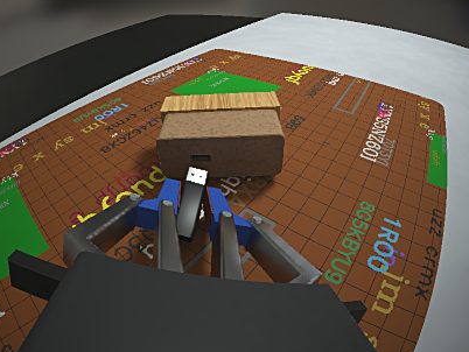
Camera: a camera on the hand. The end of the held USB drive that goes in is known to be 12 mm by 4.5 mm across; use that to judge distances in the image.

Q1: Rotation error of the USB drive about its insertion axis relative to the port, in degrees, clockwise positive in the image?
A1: +18
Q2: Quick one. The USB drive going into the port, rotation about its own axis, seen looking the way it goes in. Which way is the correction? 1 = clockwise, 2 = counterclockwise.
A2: 2
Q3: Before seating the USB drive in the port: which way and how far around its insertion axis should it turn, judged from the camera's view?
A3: counterclockwise 18°
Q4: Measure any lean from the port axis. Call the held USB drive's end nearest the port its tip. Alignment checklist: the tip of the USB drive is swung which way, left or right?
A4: right
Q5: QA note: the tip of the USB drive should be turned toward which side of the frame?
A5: Left
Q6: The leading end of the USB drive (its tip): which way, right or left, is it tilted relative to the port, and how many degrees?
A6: Right, 5°
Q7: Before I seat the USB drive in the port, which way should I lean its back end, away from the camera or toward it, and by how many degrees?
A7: Toward the camera, by 8 degrees.
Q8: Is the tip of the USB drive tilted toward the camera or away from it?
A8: toward
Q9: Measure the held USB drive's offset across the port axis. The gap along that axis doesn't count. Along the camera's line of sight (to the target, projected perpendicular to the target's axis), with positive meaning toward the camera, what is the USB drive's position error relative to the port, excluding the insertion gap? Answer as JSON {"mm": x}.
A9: {"mm": -3.0}
